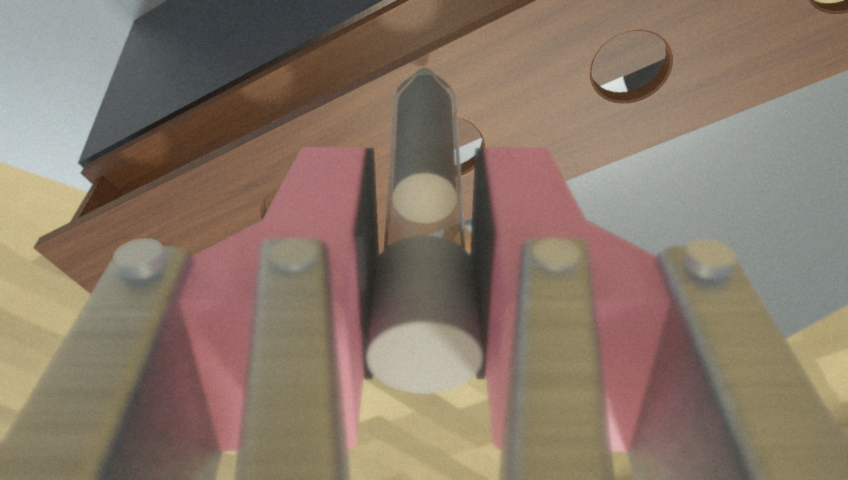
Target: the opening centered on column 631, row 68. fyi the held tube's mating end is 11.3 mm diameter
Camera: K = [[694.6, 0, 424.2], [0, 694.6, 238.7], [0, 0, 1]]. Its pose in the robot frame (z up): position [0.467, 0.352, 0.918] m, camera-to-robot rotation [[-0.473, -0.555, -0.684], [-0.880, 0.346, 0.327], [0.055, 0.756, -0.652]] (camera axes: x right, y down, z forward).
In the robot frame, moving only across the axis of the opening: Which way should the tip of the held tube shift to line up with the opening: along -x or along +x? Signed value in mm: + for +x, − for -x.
-18.3
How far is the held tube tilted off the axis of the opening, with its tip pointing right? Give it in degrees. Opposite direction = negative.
-1
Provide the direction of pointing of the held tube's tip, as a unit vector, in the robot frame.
[-0.13, 0.01, -0.99]
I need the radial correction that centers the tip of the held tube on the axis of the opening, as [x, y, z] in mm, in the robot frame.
[-18.3, -34.6, 2.6]
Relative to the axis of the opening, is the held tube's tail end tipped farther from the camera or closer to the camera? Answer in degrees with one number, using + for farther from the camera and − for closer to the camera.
1
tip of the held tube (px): (424,74)
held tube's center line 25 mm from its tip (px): (424,151)
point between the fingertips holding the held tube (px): (424,219)
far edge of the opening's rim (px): (634,100)
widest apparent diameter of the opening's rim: 82 px
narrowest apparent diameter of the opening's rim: 65 px
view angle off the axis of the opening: 32 degrees
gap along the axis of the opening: 2.4 mm
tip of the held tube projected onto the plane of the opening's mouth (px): (424,67)
